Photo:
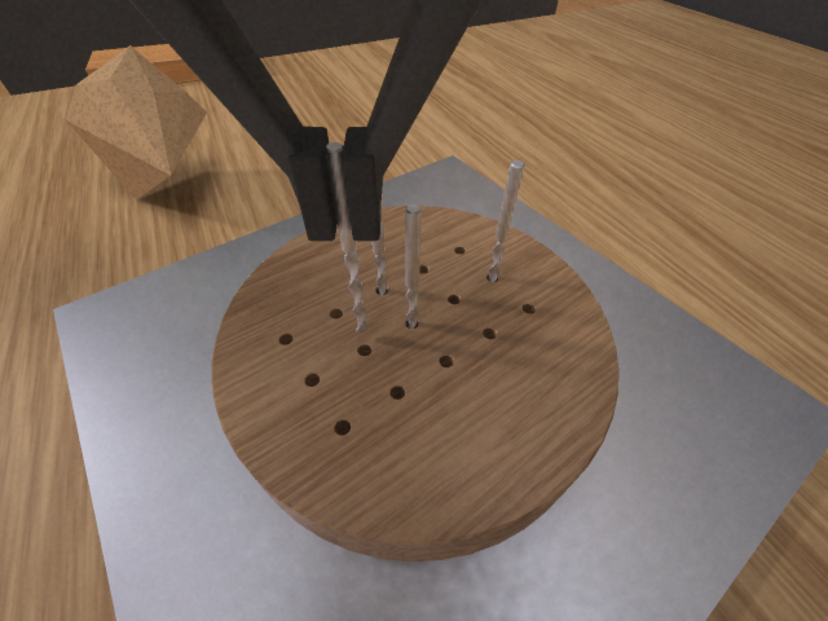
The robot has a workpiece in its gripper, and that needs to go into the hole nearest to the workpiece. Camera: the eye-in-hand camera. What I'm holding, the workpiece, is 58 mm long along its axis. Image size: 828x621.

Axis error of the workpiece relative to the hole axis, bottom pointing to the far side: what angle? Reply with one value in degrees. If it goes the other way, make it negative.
-1
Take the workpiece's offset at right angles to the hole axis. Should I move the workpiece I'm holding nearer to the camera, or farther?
I should move it nearer.
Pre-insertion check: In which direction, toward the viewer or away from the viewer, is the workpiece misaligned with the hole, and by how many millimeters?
Away from the viewer, 5.0 mm
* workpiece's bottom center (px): (362, 330)
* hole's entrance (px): (364, 349)
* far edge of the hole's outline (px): (364, 344)
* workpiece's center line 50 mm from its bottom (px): (339, 183)
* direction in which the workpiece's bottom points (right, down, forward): [0.00, 0.67, 0.74]
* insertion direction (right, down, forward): [-0.01, 0.66, 0.75]
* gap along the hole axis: 3.0 mm
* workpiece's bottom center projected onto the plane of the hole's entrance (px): (362, 336)
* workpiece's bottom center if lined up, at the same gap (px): (364, 343)
